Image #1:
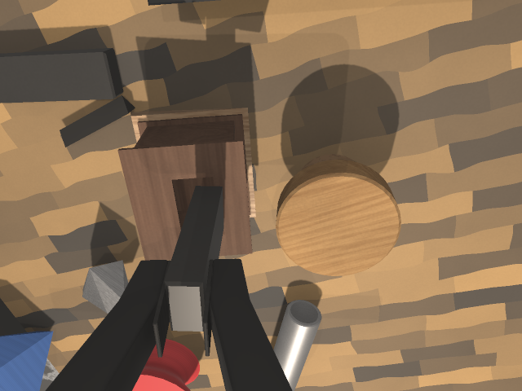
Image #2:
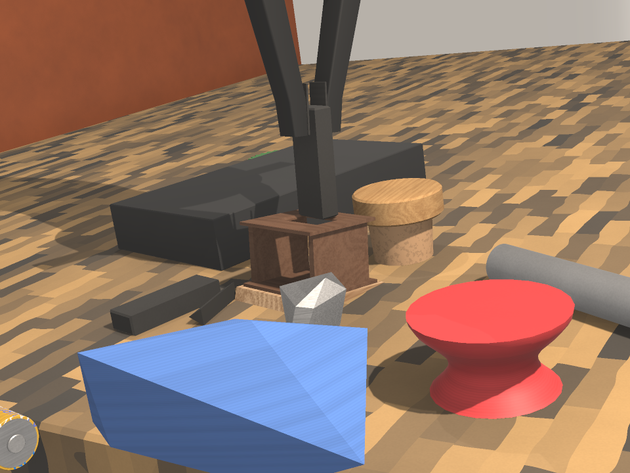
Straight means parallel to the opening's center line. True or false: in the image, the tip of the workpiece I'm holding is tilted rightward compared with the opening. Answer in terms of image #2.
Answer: True
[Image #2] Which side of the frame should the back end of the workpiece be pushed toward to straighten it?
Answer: Right
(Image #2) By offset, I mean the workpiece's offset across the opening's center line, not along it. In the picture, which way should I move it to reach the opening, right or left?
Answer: left
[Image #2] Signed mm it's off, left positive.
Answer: -3.6 mm
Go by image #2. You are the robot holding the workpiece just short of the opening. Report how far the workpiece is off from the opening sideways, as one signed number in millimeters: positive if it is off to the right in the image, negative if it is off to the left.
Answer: +3.6 mm
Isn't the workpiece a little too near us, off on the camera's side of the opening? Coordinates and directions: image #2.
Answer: No
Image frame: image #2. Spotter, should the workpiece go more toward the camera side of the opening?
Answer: Yes
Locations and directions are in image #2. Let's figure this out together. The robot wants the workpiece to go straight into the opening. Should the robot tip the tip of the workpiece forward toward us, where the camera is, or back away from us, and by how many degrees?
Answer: Forward toward us, 3 degrees.
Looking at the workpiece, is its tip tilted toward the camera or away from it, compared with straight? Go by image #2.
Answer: away
